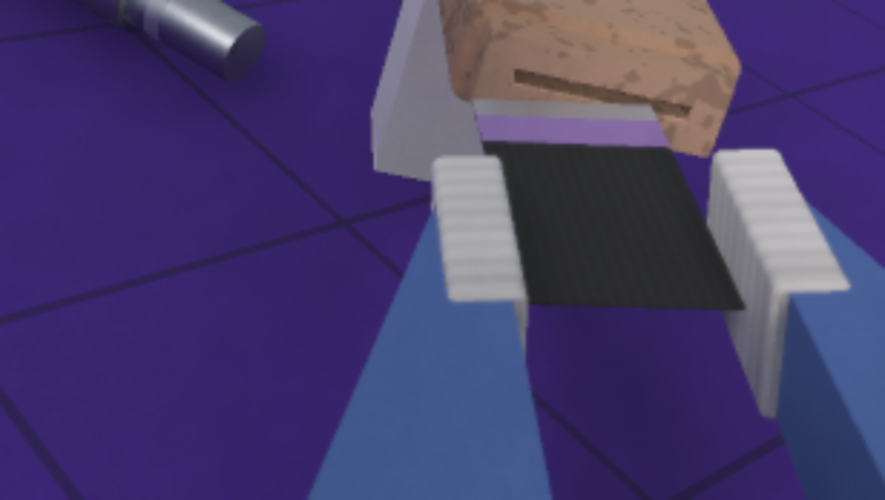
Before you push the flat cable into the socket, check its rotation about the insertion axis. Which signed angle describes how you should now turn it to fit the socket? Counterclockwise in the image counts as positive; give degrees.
-11°
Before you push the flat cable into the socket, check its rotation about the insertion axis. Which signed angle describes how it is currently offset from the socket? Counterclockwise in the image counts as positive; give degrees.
+11°
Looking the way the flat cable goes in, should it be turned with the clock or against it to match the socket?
With it
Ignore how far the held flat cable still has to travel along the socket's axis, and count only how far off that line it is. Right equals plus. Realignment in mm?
5 mm
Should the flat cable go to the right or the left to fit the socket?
It should go to the right.
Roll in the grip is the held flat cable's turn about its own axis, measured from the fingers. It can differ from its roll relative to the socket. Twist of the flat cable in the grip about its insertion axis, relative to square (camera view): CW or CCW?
CW
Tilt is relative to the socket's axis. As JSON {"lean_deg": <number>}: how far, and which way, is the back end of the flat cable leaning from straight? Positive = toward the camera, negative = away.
{"lean_deg": 3}
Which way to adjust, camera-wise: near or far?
Far.
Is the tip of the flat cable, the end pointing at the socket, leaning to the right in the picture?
No
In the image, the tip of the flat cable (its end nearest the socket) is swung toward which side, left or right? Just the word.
left
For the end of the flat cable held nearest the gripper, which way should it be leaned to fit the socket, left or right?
left
